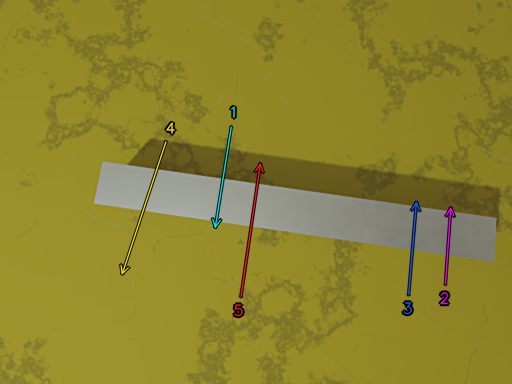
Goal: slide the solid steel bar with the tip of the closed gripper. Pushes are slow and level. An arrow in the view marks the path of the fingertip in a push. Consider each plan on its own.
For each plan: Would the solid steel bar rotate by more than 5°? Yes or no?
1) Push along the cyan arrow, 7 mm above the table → Yes
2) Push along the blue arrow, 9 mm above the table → Yes
